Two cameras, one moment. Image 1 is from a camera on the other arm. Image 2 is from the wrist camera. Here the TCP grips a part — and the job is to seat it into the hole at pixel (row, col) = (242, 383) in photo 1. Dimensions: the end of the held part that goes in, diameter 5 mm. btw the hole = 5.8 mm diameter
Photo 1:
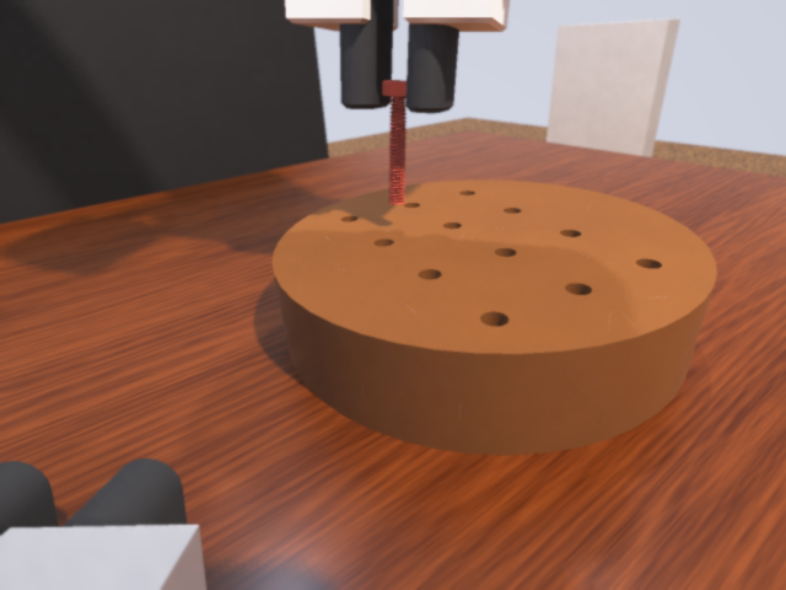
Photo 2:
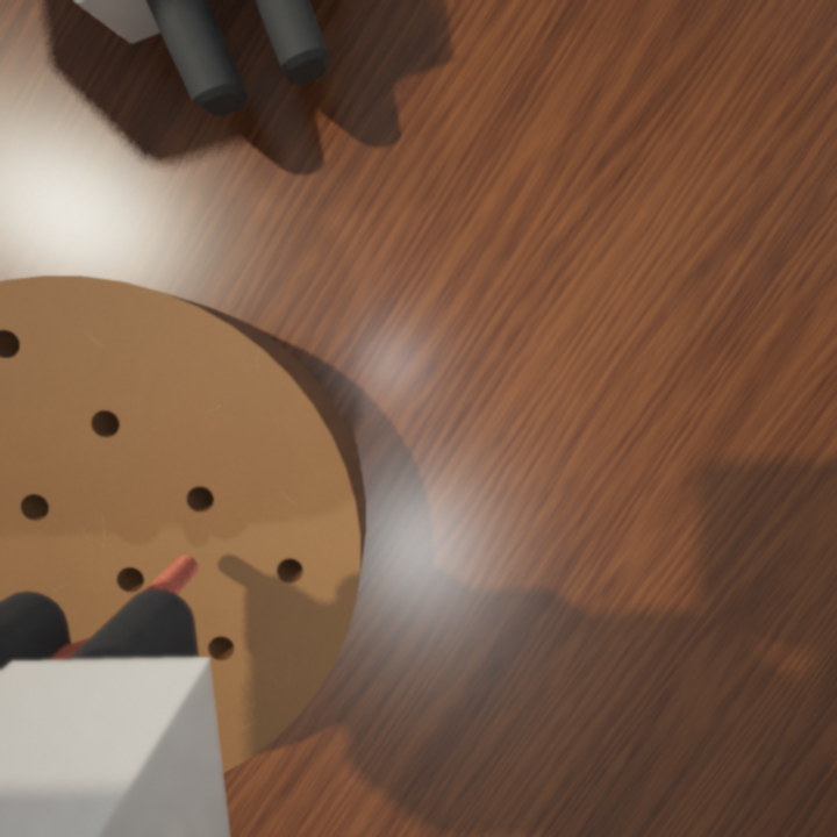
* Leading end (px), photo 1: [396, 202]
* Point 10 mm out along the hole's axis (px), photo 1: [381, 208]
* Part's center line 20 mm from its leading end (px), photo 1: [397, 132]
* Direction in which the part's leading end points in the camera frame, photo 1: [-0.01, 0.90, 0.44]
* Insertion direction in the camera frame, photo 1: [0.05, 0.88, 0.48]
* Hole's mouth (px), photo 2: [200, 499]
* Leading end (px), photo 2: [186, 566]
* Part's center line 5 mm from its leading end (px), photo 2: [174, 578]
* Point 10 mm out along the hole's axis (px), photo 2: [180, 513]
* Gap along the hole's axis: 8.1 mm
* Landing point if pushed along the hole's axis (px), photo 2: [202, 550]
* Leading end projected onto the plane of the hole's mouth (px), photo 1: [397, 228]
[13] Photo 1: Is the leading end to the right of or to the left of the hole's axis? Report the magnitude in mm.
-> 4.4 mm right
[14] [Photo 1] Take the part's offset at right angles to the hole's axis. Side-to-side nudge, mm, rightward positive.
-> -4.4 mm
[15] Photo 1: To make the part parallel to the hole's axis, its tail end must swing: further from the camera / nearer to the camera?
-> Nearer
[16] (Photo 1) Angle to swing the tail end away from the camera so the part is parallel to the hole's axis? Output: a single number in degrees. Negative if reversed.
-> -2
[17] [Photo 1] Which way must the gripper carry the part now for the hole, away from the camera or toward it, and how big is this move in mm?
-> Toward the camera, 10.6 mm.
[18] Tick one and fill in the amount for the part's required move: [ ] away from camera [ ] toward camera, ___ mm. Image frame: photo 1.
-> Toward camera, 10.6 mm
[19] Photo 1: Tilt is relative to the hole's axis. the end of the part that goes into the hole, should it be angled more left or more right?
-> right
